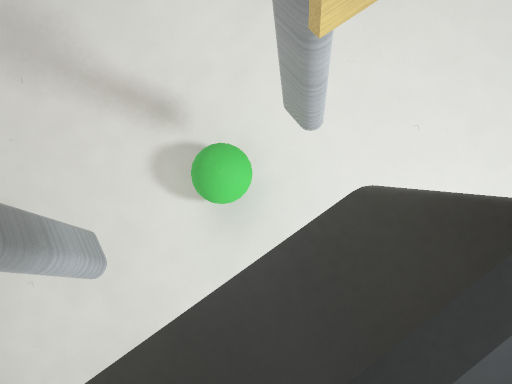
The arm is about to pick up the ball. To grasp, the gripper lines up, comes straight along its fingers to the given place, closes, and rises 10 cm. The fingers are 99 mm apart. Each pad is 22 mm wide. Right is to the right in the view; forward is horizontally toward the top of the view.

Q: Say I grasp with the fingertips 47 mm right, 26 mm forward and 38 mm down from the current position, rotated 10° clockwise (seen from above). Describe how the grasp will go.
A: A finger hits the ball on the way in.
